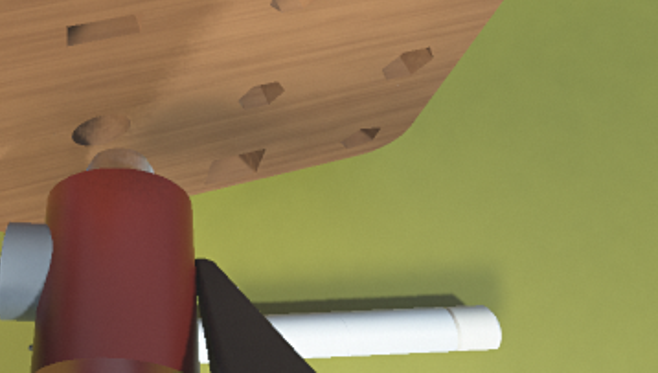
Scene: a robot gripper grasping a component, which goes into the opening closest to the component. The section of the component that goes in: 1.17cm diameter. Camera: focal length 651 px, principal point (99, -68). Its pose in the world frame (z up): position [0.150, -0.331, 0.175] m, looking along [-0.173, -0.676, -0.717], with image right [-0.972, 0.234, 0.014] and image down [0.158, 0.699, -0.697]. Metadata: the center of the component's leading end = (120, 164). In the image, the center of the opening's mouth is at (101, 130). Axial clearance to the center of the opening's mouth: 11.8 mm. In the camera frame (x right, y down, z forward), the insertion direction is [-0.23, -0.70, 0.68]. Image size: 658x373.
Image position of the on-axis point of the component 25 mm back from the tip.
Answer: (116, 320)

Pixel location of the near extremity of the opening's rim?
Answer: (97, 116)

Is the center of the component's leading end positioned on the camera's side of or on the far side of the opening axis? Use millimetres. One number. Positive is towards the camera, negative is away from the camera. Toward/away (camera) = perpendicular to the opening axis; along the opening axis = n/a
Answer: 10

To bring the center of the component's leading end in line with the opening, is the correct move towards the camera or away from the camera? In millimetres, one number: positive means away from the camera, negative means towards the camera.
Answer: 10

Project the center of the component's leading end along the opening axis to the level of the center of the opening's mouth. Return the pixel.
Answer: (104, 104)

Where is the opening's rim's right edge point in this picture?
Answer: (130, 122)

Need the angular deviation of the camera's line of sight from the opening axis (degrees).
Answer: 63.8°

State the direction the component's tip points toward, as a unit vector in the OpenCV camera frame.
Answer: [0.05, -0.63, 0.78]

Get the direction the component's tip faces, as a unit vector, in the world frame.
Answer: [-0.28, -0.95, -0.12]

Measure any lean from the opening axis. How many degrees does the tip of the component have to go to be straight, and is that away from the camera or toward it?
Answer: 9.5°, toward the camera

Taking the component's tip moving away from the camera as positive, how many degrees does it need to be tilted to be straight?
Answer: -9.5°

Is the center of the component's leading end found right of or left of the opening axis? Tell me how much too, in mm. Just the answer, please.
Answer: Right, 2 mm

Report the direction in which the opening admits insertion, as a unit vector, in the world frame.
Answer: [0.00, -1.00, 0.00]

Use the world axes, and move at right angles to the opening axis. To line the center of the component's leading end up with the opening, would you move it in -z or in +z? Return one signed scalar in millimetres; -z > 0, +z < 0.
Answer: 10

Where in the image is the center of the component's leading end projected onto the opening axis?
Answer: (116, 188)

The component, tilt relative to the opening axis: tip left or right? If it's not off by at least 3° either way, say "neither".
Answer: Right

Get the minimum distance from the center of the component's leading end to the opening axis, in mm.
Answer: 10 mm
